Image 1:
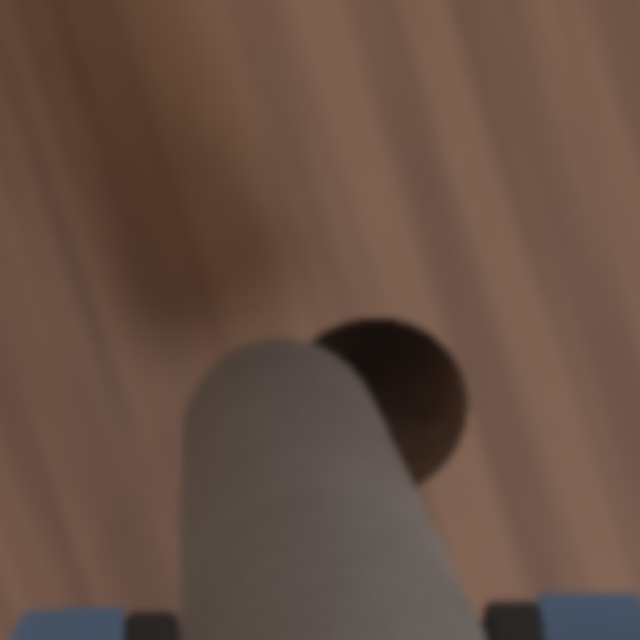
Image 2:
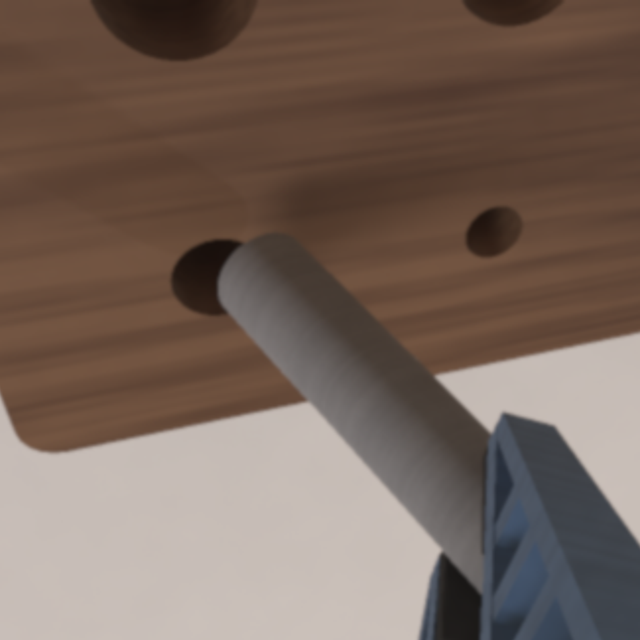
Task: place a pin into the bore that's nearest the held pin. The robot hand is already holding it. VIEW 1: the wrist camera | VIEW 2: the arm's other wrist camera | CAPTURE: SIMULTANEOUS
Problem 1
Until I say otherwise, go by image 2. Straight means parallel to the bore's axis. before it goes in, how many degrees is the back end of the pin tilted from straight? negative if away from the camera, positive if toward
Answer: -4.0°

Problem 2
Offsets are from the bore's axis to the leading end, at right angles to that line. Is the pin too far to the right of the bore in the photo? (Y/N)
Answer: Y

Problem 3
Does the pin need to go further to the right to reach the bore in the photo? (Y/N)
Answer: N

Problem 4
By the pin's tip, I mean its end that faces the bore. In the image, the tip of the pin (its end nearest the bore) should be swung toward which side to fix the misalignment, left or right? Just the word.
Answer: right

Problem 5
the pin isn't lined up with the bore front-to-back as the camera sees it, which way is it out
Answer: forward, toward the camera
